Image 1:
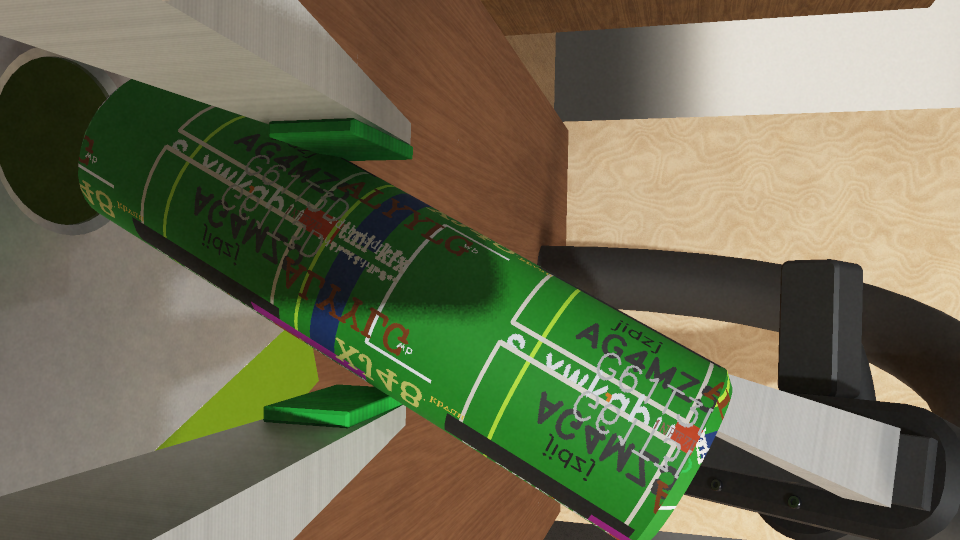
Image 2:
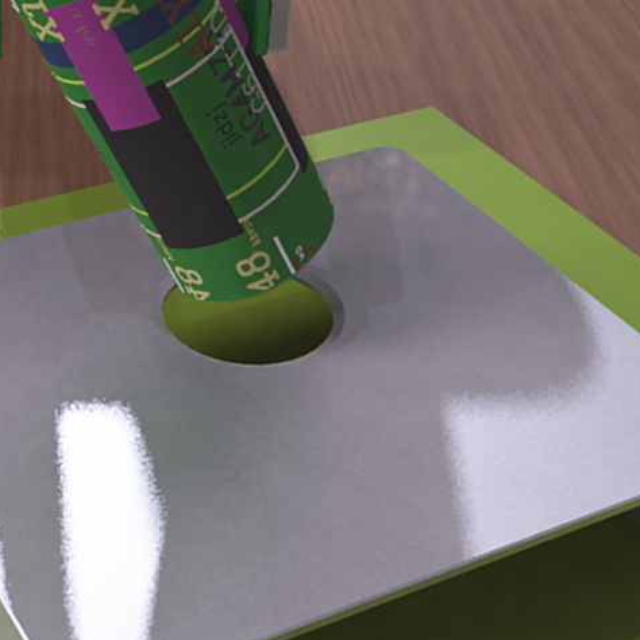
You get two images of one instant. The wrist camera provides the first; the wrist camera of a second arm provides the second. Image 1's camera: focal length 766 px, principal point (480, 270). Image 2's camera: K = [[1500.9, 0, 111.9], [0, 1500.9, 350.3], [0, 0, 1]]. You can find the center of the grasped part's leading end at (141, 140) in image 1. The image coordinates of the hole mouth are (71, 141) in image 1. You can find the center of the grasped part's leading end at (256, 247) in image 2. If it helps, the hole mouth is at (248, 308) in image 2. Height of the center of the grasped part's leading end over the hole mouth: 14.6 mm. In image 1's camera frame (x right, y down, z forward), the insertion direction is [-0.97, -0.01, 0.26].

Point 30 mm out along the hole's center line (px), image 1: (206, 137)
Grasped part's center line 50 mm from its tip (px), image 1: (354, 265)
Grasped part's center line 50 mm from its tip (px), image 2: (135, 21)
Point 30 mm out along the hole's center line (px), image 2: (261, 168)
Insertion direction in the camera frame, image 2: [-0.02, 0.80, 0.60]
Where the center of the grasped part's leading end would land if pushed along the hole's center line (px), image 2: (250, 313)
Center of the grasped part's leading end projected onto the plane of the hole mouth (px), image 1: (78, 142)

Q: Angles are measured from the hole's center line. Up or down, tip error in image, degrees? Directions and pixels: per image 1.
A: Up 27°

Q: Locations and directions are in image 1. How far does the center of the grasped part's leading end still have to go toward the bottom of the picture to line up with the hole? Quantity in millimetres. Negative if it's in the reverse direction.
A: -0.2

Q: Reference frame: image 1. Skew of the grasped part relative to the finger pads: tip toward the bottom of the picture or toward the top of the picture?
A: Up

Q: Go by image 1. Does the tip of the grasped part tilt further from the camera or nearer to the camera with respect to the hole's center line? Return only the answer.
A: Further

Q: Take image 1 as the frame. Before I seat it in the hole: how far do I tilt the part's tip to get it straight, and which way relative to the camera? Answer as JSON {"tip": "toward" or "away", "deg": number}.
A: {"tip": "toward", "deg": 6}

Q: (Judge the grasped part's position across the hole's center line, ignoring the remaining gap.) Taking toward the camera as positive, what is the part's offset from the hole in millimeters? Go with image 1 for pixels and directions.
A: -1.8 mm

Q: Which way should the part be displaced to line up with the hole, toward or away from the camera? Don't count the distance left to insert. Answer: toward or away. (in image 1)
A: toward

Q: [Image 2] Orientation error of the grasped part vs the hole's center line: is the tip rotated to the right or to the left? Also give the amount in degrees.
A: Right, 27°

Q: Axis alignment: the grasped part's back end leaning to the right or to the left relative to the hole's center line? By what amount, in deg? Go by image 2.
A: Left, 27°
